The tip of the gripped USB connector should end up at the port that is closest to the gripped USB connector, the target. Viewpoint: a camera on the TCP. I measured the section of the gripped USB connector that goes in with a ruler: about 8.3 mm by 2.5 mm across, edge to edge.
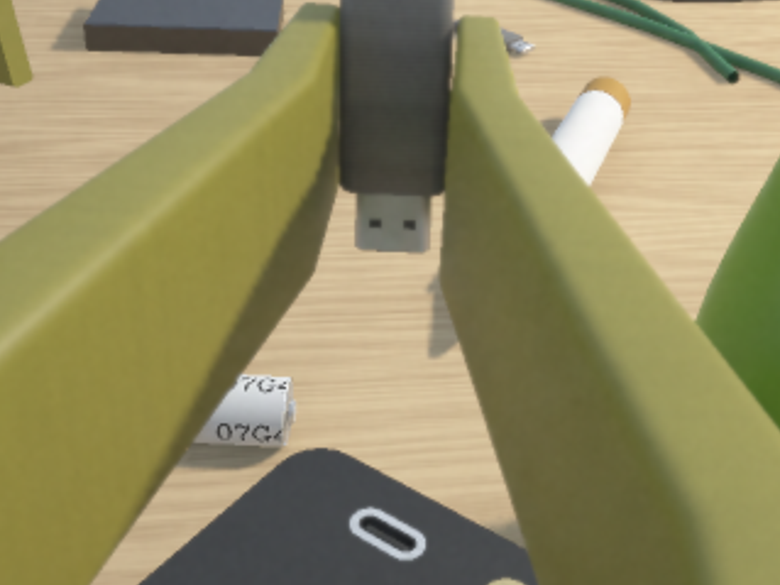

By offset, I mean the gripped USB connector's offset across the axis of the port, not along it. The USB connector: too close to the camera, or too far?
Too far
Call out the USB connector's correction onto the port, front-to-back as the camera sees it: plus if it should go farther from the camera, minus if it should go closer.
-1 mm
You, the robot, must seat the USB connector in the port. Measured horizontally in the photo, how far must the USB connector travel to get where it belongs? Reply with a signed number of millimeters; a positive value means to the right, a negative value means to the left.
+1 mm
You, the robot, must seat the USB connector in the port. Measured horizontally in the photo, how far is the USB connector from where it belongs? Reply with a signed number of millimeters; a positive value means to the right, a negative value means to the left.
-1 mm
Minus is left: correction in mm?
1 mm
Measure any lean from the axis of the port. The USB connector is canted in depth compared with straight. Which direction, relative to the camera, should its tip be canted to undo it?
Away from the camera
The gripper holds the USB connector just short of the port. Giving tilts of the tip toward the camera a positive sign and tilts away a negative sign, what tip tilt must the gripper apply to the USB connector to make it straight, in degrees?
-12.3°
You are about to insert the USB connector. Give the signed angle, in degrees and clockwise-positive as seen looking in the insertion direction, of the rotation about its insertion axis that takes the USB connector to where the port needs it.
+31.2°
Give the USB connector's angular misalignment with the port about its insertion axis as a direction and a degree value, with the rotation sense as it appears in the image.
anticlockwise 31.2 deg
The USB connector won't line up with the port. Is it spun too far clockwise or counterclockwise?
It's spun 31.2° too far counterclockwise.
